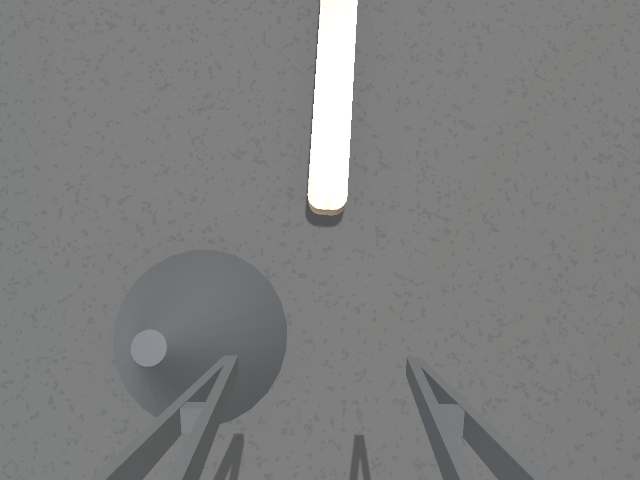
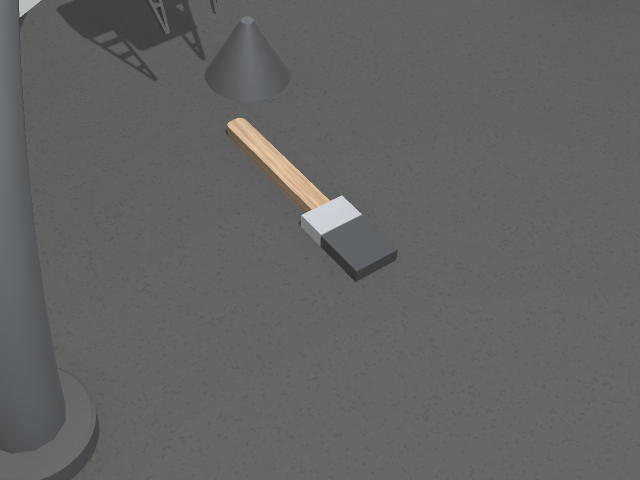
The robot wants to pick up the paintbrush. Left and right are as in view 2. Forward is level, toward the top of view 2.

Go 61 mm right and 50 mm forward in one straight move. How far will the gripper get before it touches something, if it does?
All the way
